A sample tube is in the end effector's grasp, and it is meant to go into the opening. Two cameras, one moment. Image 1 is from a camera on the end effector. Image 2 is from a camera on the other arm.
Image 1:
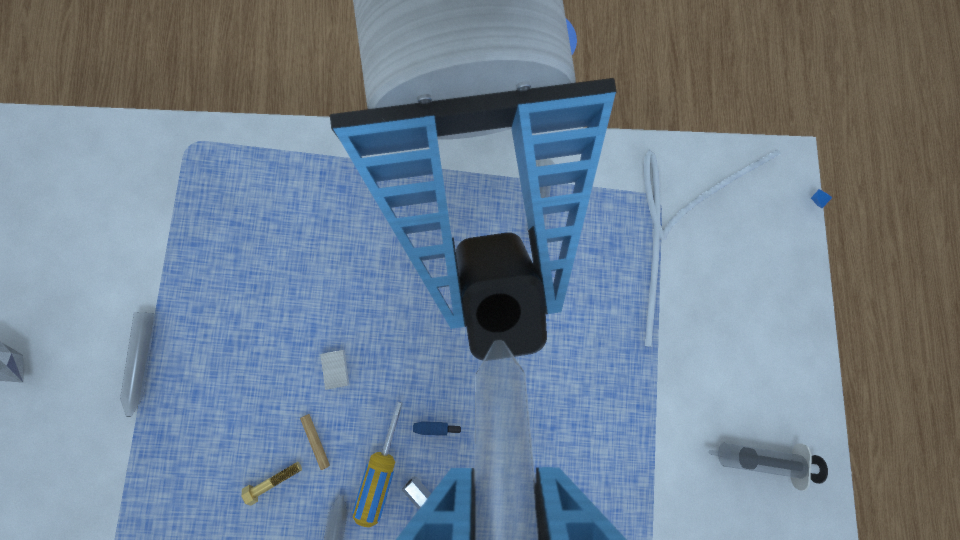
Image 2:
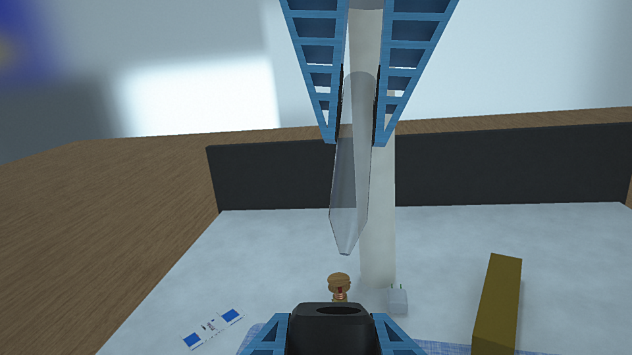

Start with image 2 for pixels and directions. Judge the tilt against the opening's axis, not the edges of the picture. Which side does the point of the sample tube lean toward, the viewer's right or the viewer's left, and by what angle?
The viewer's left, 6°
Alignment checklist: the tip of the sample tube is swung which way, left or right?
left
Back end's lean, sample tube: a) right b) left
a
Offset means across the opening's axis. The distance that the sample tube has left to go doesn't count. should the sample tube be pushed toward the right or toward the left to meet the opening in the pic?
toward the left
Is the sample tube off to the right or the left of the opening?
It's off to the right.
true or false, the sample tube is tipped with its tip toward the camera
true
